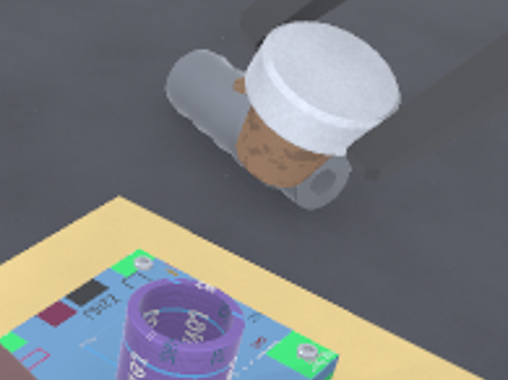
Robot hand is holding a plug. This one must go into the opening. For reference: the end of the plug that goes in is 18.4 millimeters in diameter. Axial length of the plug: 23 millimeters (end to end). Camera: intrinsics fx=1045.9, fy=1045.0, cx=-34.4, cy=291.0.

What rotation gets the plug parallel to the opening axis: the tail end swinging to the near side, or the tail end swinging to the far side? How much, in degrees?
Far side, 14 deg
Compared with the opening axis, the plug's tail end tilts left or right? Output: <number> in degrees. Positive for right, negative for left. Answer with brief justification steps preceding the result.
Leading end at (272, 156)
20 mm back along its center line: (324, 82)
If it were straight, that would be at (296, 59)
The difference has a component of 32.5 px right
At about 5.85 px/mm, that's 32.5 / 5.85 = 5.6 mm
Its tail end leans asin(5.6 / 20) = 16° that way, so its leading end points left
=> 16
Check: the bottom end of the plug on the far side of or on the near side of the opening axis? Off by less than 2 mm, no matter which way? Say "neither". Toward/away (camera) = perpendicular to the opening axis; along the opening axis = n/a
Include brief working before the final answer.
Leading end at (272, 156), opening at (186, 312)
Gap along the axis ≈ 31.4 mm
Pushed straight in, it lands at (241, 287)
Its miss has a component of 35.7 px to the far side
Scale that way ≈ 2.88 px/mm
Offset = 35.7 / 2.88 = 12.4 mm
=> Far side
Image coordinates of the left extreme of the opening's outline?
(139, 302)
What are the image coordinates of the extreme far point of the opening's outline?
(192, 285)
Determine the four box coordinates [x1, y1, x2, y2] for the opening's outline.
[139, 283, 233, 342]
